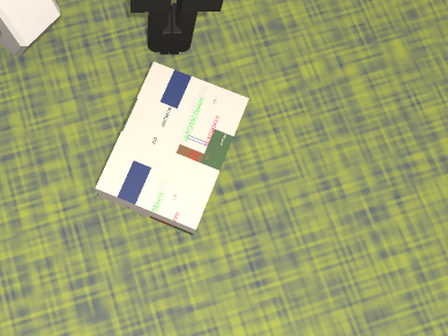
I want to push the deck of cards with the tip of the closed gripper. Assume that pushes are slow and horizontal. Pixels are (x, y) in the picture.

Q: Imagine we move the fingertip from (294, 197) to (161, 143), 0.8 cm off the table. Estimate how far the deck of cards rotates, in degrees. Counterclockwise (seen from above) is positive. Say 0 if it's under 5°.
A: 0
